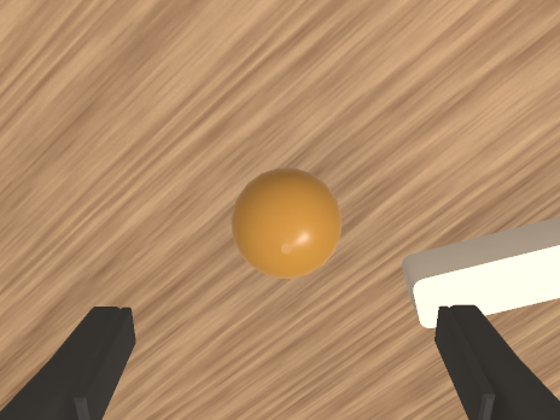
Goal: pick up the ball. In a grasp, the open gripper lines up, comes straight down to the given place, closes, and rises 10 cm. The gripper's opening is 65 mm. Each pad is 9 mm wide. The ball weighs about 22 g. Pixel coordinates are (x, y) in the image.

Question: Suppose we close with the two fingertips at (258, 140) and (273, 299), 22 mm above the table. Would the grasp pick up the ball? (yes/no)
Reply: yes
